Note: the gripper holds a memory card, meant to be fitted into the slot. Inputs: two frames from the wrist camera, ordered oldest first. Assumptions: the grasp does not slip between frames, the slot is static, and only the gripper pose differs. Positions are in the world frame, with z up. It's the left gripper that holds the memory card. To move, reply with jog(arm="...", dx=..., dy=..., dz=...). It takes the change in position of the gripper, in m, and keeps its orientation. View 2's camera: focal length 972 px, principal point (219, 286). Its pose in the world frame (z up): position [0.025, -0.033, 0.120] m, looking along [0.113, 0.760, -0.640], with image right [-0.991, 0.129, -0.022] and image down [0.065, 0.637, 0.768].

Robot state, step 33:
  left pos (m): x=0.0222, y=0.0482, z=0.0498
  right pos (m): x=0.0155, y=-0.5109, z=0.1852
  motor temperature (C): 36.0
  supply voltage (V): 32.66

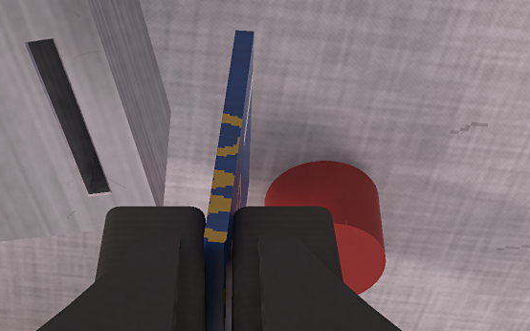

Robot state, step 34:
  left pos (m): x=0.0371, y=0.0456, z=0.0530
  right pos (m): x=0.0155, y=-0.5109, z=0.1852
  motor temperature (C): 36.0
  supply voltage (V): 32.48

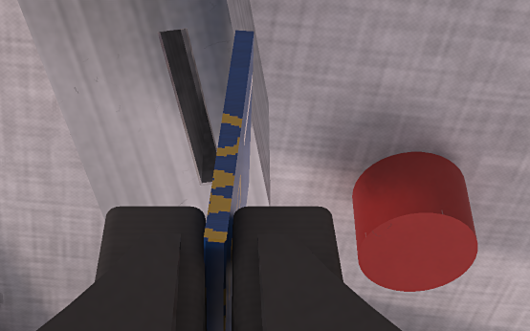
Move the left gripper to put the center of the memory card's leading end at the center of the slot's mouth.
jog(arm="left", dx=0.0066, dy=0.0025, dz=-0.0036)
